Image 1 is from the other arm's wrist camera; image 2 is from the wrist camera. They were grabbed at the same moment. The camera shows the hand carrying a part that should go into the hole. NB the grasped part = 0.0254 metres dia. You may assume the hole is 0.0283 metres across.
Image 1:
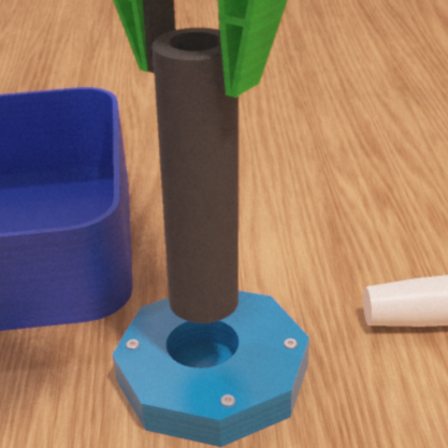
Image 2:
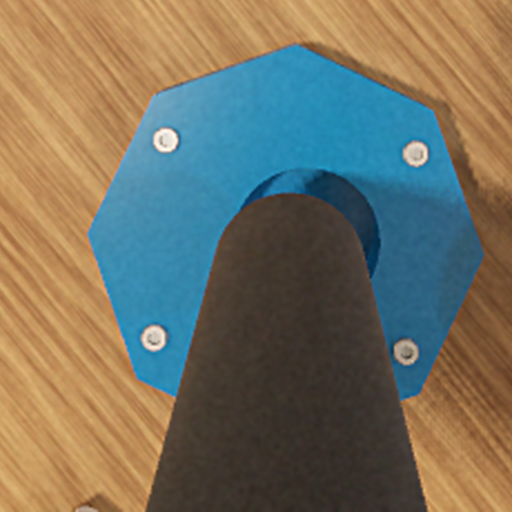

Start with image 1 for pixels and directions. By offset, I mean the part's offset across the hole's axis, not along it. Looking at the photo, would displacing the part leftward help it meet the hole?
Yes

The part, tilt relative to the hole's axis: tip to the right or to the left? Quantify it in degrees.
2° left

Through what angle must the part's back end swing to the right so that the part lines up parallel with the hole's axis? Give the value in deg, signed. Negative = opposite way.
-2

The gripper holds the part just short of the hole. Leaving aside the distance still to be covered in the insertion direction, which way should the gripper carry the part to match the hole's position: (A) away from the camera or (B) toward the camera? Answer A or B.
A

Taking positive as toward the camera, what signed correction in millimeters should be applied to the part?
-3.1 mm

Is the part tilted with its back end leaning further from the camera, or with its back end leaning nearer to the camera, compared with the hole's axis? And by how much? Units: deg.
1° further

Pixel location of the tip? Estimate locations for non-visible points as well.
[203, 300]

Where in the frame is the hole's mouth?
[202, 342]

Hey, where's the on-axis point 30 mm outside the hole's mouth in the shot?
[197, 281]

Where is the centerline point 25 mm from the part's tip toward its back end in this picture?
[201, 243]

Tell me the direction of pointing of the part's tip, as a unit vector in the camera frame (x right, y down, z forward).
[0.02, 0.80, 0.60]

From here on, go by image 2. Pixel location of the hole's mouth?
[306, 242]

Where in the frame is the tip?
[289, 268]

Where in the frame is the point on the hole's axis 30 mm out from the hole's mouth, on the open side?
[310, 288]

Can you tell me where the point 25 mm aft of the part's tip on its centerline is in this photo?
[288, 323]

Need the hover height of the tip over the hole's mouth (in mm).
23.2

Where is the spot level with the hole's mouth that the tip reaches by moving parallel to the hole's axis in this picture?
[288, 235]

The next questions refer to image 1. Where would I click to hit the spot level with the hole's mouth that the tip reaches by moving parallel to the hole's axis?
[207, 347]
